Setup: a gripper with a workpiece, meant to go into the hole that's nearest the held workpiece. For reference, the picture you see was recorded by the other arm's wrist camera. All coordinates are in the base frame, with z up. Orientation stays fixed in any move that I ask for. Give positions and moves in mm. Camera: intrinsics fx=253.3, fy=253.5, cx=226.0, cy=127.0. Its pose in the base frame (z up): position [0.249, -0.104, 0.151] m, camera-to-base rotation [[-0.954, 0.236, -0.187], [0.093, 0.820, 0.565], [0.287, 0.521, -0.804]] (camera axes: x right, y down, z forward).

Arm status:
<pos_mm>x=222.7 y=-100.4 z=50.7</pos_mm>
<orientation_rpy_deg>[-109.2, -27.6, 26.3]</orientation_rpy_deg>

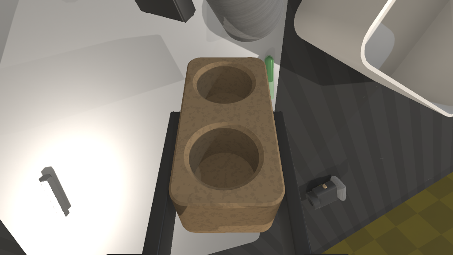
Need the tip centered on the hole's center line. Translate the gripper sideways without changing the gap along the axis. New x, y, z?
x=239.0 y=-99.1 z=54.8

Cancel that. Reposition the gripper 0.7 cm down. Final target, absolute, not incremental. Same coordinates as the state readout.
x=222.7 y=-100.4 z=43.7
